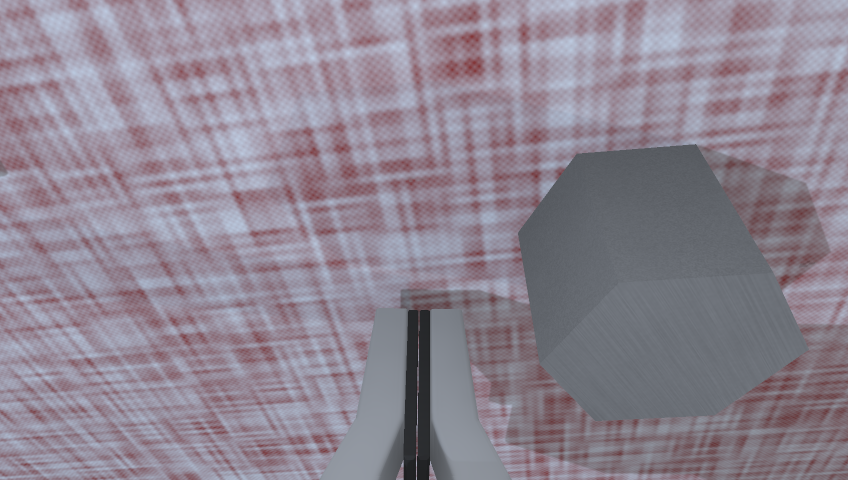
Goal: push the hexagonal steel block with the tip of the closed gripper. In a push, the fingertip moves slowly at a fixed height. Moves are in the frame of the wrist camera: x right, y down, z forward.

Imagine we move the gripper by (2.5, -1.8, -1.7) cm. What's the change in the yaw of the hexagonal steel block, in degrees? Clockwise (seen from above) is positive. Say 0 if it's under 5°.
27
